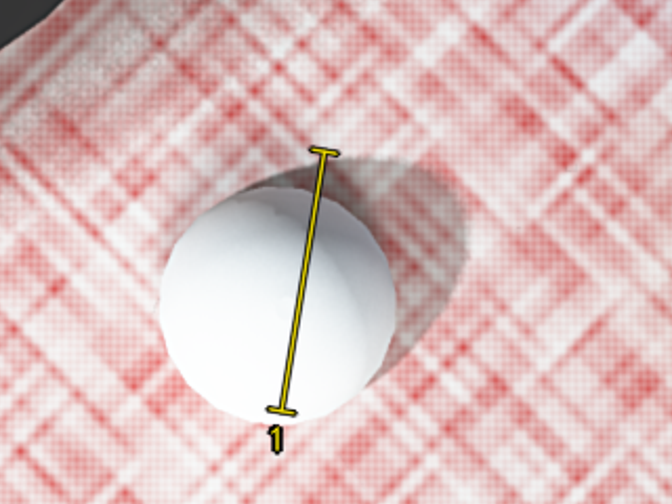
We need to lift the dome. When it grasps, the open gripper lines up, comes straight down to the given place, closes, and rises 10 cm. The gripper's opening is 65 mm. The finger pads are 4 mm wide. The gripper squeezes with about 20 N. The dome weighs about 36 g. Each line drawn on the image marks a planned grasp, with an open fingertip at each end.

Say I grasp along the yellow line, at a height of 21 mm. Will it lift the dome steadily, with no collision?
No
